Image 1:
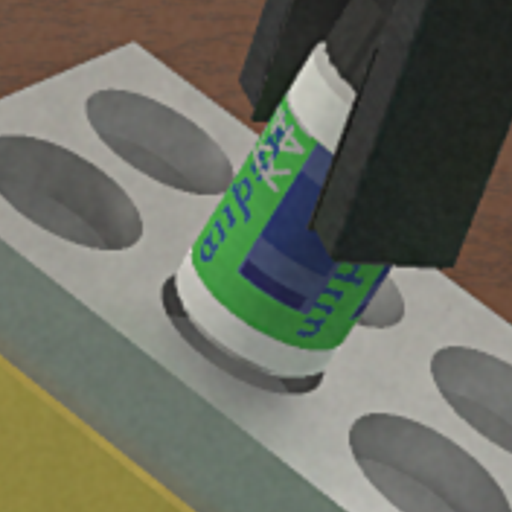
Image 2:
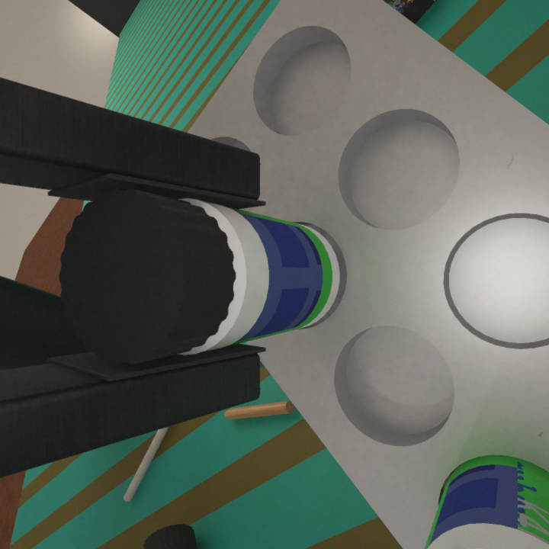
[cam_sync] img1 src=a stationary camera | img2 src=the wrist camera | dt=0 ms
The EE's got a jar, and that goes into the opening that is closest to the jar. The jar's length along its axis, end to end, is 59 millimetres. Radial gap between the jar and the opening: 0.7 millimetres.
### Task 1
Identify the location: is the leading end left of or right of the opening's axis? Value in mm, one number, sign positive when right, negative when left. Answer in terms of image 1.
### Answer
0
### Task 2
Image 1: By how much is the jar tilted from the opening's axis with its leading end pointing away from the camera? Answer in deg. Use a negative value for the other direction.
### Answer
0
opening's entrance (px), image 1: (243, 331)
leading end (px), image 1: (247, 326)
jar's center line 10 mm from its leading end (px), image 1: (279, 276)
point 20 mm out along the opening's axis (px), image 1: (306, 231)
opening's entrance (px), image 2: (295, 275)
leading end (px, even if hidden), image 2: (293, 276)
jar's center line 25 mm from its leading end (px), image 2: (241, 276)
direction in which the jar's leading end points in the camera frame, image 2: [0.48, 0.00, 0.88]
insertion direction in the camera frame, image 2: [0.48, 0.00, 0.88]
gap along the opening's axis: 1 mm
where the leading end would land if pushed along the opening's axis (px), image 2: (295, 276)
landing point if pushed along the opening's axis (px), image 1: (243, 332)
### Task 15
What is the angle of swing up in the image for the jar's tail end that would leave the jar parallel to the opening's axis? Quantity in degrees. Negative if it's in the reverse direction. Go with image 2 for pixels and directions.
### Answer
0
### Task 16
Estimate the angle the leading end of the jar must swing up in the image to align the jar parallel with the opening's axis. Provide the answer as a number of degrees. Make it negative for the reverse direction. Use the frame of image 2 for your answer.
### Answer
0
